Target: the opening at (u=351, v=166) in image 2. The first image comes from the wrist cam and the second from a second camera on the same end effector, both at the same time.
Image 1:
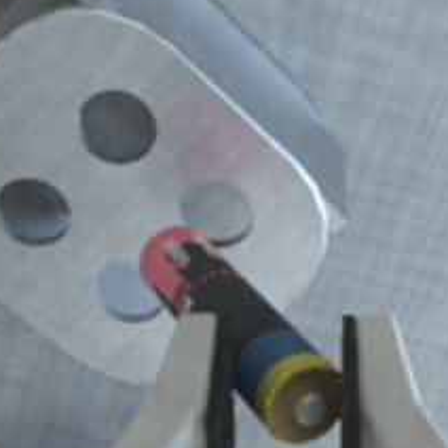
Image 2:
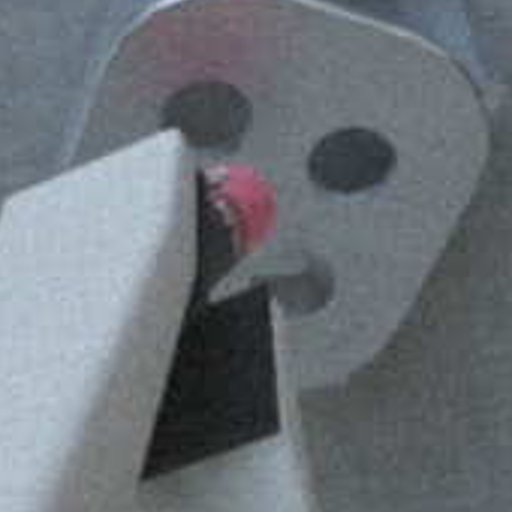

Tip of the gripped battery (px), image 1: (173, 260)
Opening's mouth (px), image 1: (131, 292)
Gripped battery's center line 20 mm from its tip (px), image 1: (227, 318)
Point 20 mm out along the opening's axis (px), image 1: (114, 366)
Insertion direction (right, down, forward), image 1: [0.00, -0.60, 0.80]
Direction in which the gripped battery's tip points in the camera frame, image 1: [-0.43, -0.47, 0.77]
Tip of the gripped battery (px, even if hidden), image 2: (231, 207)
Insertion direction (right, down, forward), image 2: [0.00, -0.60, 0.80]
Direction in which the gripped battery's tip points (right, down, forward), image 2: [0.27, -0.26, 0.93]
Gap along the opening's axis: 12 mm
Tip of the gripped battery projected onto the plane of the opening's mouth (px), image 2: (228, 152)
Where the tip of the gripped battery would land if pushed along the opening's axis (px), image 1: (181, 217)
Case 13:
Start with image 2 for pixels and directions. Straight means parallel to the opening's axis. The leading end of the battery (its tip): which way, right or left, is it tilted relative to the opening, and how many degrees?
Right, 13°
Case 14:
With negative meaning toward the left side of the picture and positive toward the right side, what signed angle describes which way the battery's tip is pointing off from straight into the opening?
+13°
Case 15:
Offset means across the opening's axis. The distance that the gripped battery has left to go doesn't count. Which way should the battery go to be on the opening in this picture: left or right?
right
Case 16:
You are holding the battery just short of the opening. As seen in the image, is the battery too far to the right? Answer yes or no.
No
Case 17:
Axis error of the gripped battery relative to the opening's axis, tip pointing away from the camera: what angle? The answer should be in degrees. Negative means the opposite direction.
23
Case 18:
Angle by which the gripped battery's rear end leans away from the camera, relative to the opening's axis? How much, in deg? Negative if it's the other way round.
-23
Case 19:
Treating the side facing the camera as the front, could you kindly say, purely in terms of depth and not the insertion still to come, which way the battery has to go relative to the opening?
Toward the back
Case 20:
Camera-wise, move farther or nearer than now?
Farther
